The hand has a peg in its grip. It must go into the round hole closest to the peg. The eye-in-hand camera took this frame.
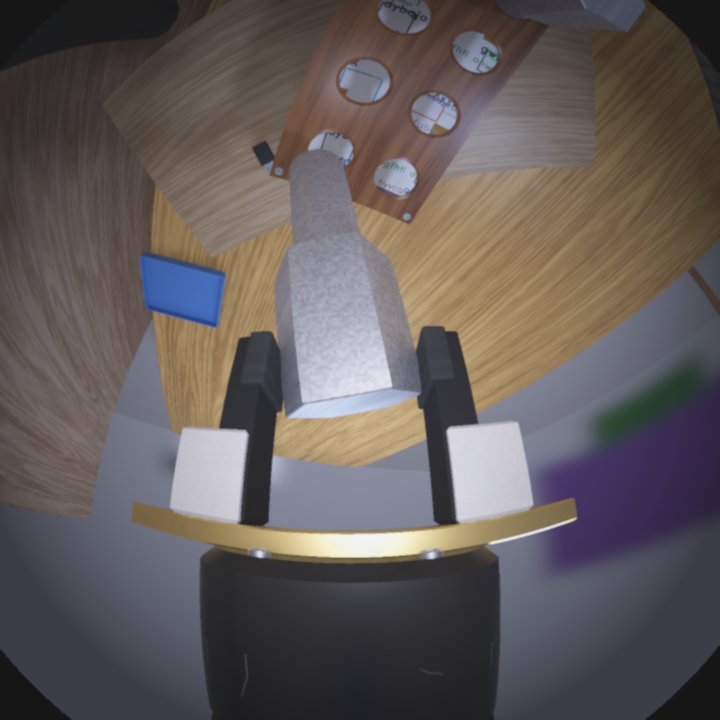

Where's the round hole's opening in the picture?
[330, 153]
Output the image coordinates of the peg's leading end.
[316, 170]
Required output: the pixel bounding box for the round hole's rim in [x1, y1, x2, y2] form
[307, 132, 353, 172]
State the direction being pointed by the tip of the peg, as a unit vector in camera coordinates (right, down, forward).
[-0.17, -0.94, 0.29]
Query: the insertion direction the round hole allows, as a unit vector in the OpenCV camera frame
[-0.02, -0.82, 0.57]
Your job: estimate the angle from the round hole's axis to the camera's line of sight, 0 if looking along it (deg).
15 degrees
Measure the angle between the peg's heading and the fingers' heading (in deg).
18 degrees
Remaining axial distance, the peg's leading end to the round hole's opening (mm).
Can't tell exactly from nearly end-on: probably 21 to 40 mm. A look from the side would settle it.
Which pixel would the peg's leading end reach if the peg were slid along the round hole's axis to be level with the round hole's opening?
[322, 154]
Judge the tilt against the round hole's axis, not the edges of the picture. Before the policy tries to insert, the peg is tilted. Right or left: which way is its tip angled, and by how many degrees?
Left, 14 degrees
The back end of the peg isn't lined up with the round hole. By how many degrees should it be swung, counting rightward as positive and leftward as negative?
-14°
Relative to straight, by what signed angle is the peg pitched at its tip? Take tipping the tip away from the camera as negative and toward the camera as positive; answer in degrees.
+14°
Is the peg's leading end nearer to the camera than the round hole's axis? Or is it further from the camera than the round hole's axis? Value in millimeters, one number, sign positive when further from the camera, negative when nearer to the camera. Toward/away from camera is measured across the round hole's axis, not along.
2.2
